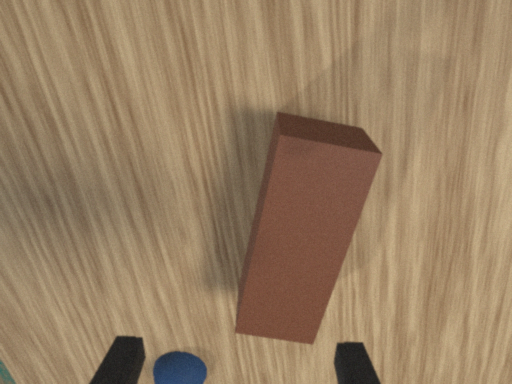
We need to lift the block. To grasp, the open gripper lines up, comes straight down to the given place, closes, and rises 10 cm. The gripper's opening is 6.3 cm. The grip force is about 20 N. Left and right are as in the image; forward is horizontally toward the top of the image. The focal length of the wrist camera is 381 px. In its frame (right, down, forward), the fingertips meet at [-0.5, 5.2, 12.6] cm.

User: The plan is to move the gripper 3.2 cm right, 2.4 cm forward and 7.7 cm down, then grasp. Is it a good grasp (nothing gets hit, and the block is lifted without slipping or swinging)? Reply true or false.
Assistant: true

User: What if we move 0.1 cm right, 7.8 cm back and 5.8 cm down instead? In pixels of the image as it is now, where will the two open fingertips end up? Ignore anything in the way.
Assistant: [193, 360] and [306, 363]
